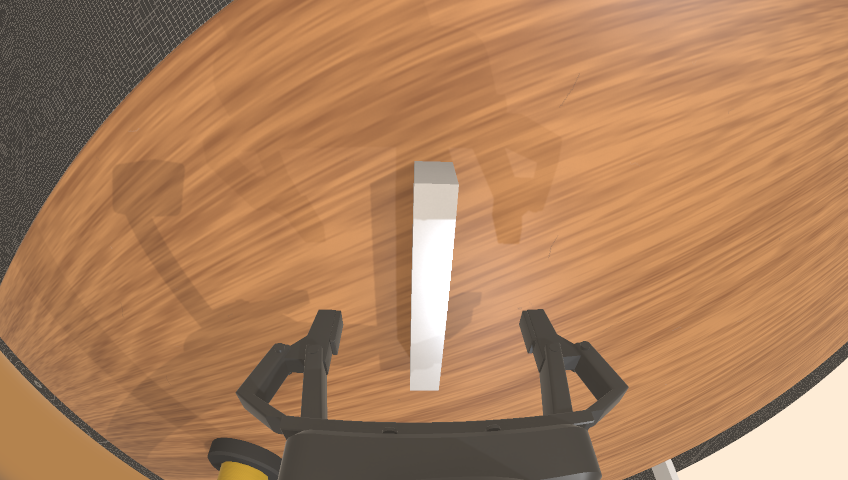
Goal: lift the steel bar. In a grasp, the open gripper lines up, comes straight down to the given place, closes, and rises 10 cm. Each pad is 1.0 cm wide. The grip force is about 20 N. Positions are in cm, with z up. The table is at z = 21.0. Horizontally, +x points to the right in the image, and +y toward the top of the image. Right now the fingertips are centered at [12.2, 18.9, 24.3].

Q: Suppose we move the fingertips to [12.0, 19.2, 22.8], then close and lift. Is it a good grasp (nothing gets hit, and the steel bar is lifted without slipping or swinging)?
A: Yes

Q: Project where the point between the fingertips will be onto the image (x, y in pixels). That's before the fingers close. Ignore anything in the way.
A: [428, 295]

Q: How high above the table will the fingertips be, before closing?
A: 1.8 cm
